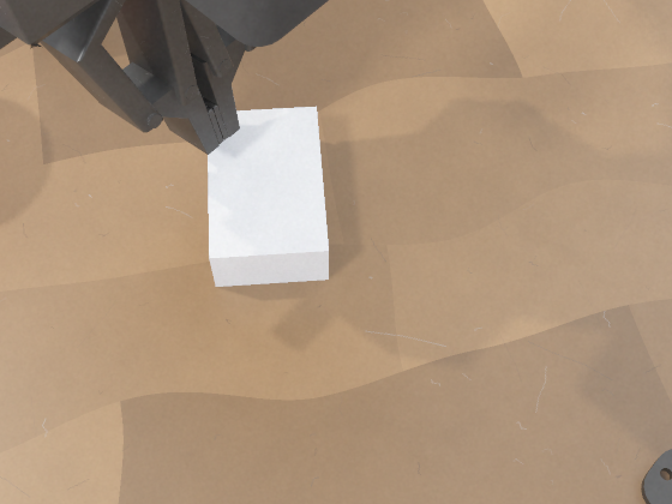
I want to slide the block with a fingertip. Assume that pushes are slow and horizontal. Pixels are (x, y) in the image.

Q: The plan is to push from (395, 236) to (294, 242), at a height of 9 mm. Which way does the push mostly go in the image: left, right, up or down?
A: left

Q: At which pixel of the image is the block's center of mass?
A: (267, 195)

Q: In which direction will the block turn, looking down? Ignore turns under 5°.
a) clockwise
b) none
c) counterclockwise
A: a
